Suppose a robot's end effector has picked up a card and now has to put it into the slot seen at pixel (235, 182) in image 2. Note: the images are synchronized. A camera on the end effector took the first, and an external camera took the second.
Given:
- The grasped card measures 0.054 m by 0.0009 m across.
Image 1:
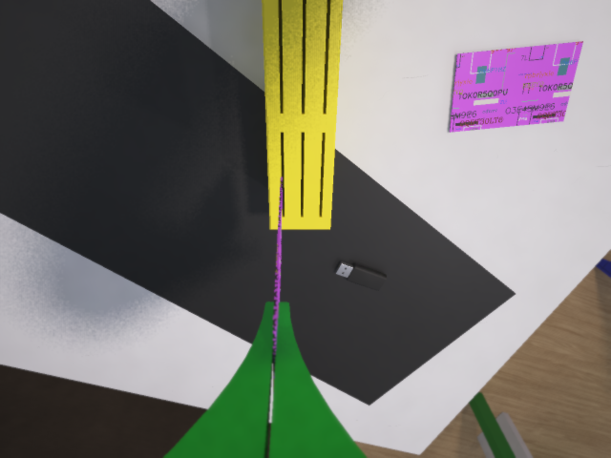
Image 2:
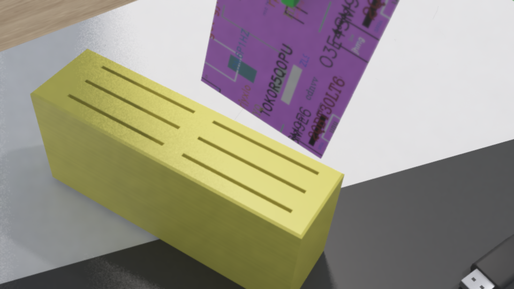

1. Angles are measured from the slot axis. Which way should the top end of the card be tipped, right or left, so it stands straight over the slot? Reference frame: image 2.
It should be tipped left.
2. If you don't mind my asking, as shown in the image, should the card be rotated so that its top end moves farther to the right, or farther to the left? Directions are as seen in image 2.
Its top end should move 8° farther to the left.
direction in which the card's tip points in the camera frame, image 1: [-0.03, -0.61, 0.79]
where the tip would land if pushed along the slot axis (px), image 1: [282, 190]
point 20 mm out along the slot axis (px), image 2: [237, 151]
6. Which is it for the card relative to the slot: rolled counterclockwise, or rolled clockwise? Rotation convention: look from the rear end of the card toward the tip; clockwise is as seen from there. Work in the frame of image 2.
clockwise
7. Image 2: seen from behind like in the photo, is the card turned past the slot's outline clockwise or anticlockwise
clockwise
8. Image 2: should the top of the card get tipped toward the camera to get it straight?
no
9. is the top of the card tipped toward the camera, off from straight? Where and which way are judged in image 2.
yes
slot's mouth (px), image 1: [282, 177]
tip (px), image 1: [280, 222]
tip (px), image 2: [259, 118]
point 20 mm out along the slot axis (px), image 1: [281, 189]
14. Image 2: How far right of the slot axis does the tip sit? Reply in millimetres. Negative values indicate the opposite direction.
7
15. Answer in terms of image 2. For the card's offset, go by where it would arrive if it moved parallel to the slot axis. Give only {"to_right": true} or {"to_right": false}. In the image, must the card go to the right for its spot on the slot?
{"to_right": false}
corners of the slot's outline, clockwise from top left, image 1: [280, 133], [283, 133], [284, 216], [281, 216]
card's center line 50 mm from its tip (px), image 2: [293, 18]
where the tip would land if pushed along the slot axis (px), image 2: [252, 191]
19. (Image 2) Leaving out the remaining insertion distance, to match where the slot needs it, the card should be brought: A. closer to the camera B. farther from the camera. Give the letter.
B
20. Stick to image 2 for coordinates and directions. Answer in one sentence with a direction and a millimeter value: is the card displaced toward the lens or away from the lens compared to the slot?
It is displaced 4 mm toward the lens.
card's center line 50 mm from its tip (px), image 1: [277, 296]
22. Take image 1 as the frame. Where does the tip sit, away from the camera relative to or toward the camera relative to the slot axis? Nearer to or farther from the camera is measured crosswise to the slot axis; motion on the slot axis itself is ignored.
away
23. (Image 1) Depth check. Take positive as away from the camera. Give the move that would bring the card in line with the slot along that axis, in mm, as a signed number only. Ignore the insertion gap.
-8
